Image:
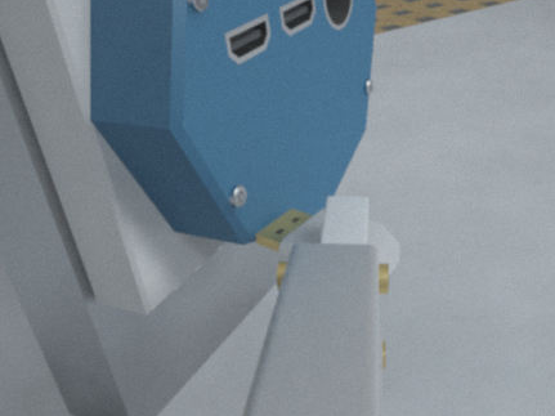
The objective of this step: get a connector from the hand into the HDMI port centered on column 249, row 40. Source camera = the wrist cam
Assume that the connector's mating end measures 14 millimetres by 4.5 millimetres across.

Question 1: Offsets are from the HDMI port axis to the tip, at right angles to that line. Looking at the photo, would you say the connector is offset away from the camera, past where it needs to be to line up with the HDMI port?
Yes
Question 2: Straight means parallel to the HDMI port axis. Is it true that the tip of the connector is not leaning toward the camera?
Yes
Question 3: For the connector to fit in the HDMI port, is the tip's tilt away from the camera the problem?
Yes
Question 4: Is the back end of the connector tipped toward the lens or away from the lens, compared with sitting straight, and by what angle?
Toward the lens, 5°
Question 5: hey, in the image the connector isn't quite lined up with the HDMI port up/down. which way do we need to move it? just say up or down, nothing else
up
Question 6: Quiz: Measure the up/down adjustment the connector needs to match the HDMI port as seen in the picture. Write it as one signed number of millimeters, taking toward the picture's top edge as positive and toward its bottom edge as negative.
+41 mm
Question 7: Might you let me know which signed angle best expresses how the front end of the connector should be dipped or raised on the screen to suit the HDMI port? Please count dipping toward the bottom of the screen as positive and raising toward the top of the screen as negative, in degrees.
+8°
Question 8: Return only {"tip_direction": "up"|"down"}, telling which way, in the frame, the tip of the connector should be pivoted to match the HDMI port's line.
{"tip_direction": "down"}
